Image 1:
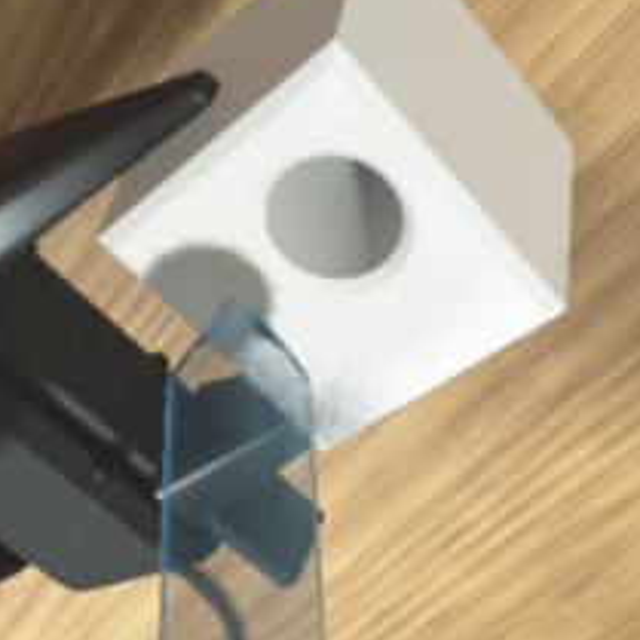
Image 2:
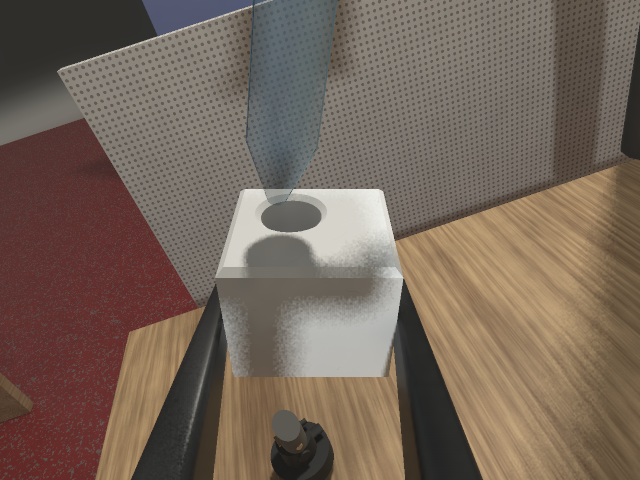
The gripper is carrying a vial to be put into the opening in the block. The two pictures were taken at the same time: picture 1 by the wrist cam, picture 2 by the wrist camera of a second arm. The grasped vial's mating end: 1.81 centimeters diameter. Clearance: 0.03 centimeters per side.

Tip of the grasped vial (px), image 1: (238, 310)
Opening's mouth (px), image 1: (331, 227)
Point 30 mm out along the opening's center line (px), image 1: (299, 376)
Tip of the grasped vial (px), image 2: (276, 201)
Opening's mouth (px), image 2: (291, 211)
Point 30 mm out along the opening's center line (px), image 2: (286, 116)
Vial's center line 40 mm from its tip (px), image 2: (291, 40)
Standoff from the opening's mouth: 10.8 mm
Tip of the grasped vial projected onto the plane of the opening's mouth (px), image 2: (278, 234)
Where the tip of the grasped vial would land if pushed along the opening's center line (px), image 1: (251, 261)

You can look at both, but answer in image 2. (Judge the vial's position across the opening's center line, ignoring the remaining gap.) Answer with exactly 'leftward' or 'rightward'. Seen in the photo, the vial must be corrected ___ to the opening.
rightward

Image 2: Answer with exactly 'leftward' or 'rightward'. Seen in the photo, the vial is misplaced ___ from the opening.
leftward

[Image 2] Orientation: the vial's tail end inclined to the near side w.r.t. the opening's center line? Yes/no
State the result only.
No

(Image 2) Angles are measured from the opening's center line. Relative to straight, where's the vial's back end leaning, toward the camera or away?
It's leaning away from the camera.

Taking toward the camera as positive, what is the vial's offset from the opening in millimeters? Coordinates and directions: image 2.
11.8 mm
